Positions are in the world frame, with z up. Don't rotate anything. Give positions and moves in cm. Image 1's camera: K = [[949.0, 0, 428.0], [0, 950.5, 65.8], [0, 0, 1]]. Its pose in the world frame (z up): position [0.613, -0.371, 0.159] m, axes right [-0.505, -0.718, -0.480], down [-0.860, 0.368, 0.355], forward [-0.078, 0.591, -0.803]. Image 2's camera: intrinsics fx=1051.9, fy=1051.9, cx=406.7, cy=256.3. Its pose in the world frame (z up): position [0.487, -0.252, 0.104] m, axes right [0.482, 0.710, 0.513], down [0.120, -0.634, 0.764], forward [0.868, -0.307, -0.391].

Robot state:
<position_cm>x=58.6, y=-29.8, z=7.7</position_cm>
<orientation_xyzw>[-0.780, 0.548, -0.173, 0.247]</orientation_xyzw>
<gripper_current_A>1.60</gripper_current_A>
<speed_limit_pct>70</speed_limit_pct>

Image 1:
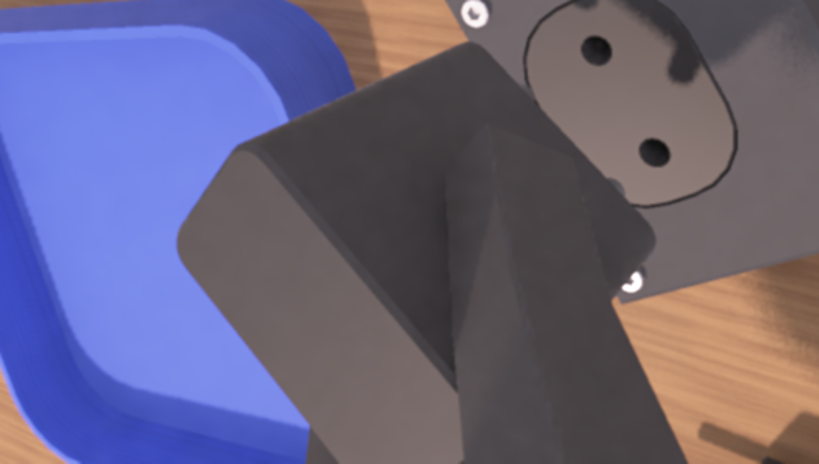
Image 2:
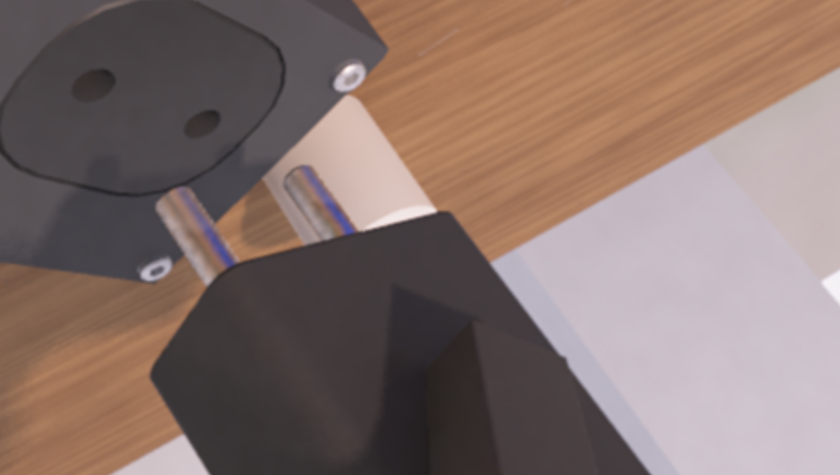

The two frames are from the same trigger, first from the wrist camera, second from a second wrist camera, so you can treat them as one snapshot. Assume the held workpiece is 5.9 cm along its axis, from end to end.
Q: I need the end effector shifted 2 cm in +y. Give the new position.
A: x=58.6, y=-27.8, z=7.7

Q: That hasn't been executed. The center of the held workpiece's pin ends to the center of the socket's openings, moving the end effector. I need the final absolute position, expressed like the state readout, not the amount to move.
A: x=58.5, y=-30.2, z=6.1
